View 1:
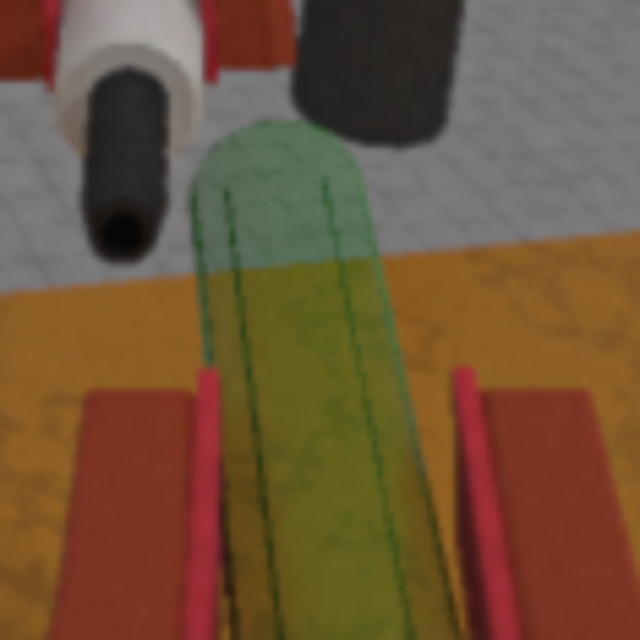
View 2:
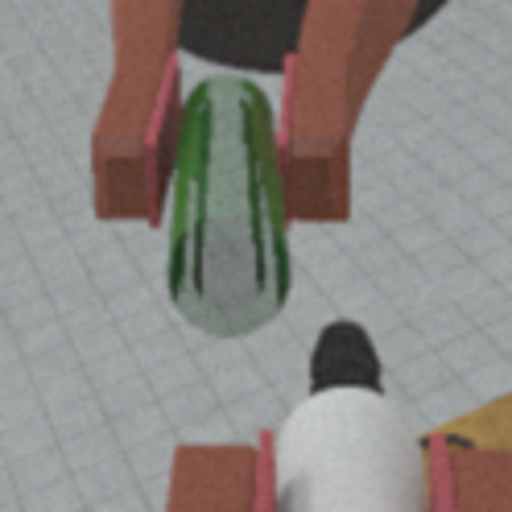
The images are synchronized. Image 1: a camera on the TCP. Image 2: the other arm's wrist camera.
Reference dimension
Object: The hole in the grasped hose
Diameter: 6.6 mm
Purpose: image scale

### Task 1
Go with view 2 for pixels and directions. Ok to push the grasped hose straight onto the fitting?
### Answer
No. Tilt the grasped hose's back end 3.0° to the right and 5.4° toward the viewer, pivoting on its leading end. Shift the grasped hose 10.4 mm to the right and 4.1 mm away from the viewer. Then slide it straight on.
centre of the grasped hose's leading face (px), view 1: (276, 194)
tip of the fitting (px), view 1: (122, 232)
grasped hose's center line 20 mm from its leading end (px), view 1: (314, 440)
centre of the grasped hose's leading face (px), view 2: (229, 275)
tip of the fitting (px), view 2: (344, 346)
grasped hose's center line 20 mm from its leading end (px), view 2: (228, 196)
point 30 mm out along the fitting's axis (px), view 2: (336, 192)
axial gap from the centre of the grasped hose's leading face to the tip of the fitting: 3.5 mm
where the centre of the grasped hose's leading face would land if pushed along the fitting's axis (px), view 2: (227, 295)
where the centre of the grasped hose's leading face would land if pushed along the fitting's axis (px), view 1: (273, 162)
